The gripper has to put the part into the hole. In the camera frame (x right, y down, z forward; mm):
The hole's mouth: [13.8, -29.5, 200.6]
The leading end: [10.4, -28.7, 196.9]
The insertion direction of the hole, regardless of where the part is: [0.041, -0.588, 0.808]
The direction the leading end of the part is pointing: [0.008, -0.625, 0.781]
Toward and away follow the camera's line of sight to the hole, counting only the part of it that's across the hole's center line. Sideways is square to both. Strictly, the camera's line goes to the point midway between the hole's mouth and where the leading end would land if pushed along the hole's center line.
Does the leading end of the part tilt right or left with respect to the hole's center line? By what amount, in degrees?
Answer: Left, 2 degrees
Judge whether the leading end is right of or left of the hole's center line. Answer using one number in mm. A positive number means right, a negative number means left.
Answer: -3.2
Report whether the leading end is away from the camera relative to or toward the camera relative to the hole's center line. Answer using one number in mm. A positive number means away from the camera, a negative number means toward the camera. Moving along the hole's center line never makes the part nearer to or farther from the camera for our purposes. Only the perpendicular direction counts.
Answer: -1.8
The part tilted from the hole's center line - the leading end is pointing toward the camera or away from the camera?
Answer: Toward
